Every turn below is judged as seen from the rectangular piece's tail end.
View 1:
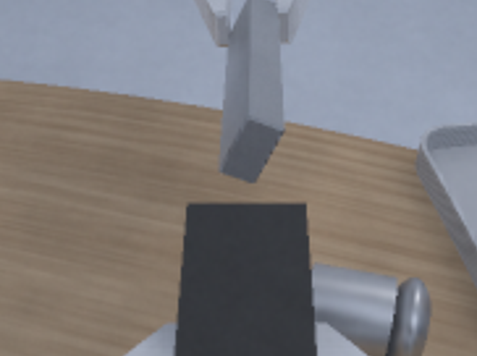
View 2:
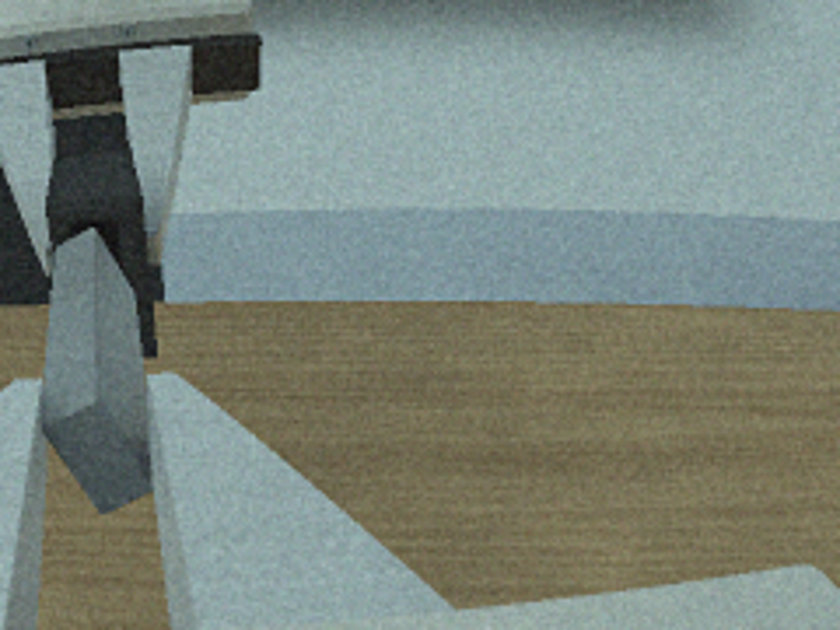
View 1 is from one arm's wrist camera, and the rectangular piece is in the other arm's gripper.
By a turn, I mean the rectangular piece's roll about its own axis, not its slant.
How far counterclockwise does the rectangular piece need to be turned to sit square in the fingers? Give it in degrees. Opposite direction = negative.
-28
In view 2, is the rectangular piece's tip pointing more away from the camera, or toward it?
away
